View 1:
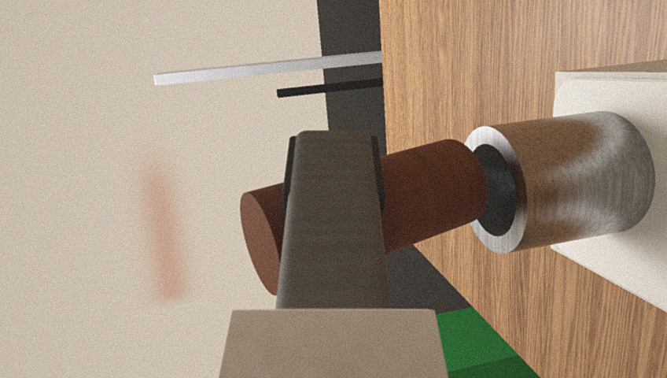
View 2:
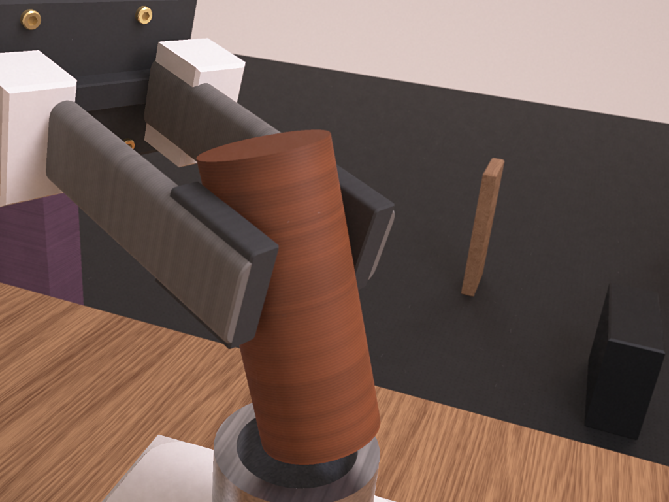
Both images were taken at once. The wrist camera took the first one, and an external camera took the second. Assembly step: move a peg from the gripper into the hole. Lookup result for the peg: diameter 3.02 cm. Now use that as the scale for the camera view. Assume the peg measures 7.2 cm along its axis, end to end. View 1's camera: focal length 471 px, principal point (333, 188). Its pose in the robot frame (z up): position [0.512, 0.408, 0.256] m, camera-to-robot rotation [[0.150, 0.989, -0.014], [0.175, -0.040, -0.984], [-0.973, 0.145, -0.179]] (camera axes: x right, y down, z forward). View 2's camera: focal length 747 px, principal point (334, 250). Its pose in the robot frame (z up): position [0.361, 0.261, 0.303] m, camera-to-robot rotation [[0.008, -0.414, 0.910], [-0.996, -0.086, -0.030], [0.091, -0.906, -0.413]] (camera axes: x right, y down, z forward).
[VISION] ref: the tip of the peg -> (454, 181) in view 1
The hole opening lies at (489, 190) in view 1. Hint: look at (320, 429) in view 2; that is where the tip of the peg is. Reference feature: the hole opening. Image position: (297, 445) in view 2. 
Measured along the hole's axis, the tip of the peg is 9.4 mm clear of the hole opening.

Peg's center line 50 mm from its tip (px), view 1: (328, 221)
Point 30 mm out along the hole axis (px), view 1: (405, 203)
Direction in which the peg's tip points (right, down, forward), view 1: [0.87, -0.25, 0.43]
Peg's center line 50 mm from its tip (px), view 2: (282, 240)
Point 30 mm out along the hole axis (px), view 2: (306, 347)
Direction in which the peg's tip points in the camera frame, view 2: [0.17, 0.94, 0.29]
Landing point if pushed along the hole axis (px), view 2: (317, 459)
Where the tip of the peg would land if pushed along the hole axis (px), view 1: (479, 177)

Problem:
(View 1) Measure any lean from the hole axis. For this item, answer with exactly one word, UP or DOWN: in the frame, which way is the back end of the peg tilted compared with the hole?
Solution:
DOWN

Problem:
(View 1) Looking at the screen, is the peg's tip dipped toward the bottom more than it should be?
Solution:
No

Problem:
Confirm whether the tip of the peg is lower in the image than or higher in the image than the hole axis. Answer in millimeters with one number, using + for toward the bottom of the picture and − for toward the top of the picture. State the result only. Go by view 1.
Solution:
-4.8

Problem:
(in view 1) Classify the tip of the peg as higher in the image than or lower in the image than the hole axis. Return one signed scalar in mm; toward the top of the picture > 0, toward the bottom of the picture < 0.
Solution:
4.8

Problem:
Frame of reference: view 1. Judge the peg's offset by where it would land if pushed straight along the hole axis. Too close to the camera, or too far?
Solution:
Too far.

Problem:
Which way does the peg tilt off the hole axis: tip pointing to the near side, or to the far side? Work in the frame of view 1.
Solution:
Far side

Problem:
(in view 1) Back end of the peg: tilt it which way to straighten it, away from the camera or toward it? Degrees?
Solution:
Away from the camera, 15.0°

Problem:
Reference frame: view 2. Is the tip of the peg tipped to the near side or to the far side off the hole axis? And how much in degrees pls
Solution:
Near side, 6.9 degrees

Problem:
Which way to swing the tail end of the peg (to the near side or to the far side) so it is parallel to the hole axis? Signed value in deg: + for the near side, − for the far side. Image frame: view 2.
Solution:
6.9
